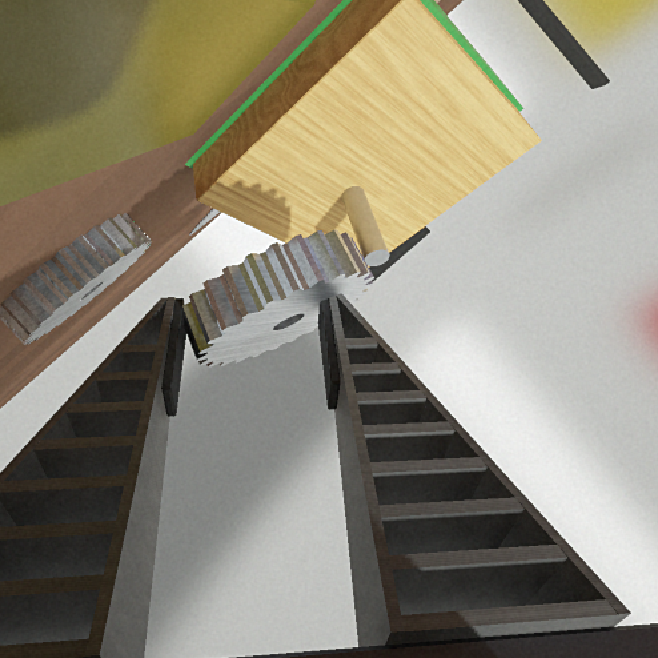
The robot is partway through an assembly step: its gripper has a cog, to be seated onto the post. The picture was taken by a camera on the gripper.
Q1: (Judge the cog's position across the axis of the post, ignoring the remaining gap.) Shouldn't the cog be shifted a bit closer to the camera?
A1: No

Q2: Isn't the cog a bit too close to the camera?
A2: Yes

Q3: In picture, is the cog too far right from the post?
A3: No

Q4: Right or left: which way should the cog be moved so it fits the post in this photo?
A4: right

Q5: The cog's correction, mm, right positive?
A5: 25.6 mm

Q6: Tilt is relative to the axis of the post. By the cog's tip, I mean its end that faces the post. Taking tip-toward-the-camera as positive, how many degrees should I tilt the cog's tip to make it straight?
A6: -19.1 degrees

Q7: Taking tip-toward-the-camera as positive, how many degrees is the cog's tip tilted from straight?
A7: 19.1 degrees

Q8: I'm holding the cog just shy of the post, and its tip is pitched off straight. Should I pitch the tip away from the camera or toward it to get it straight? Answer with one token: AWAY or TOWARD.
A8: AWAY

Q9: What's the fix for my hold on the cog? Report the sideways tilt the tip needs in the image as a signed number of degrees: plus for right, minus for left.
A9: 10.5°

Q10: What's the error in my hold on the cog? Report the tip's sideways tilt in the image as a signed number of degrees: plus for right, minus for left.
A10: -10.5°
